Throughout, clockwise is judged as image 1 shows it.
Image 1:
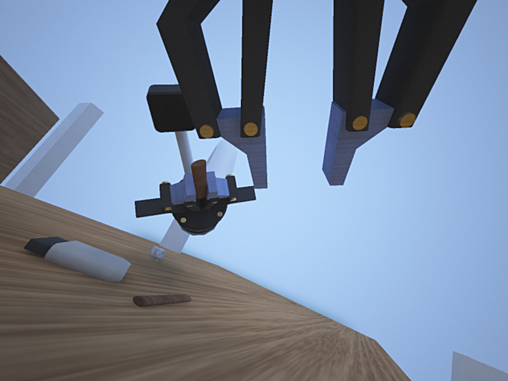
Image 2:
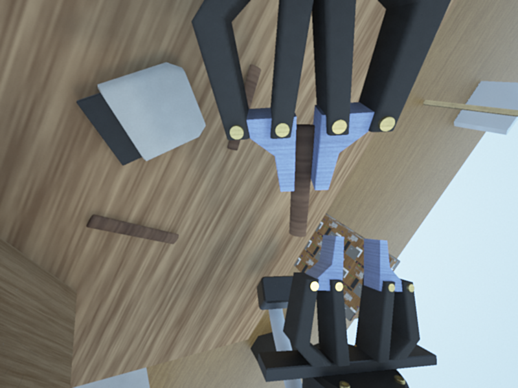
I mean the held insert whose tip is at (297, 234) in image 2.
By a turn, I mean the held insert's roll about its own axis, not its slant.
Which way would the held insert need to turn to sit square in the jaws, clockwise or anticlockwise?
clockwise
